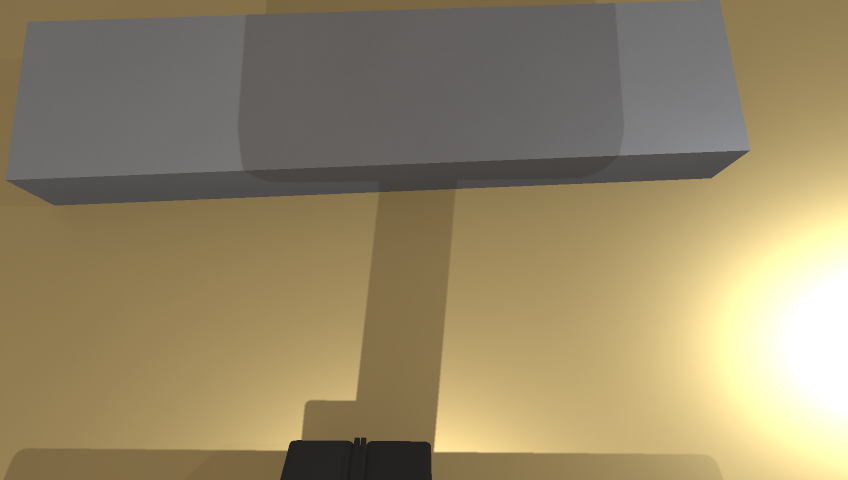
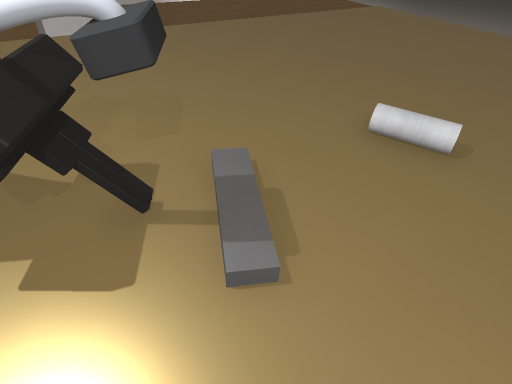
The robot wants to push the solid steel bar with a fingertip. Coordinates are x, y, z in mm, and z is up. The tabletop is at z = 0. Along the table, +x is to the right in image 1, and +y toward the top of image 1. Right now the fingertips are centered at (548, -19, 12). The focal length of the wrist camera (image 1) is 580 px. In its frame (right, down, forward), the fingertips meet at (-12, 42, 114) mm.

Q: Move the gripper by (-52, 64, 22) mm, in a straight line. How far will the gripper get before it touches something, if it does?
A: All the way
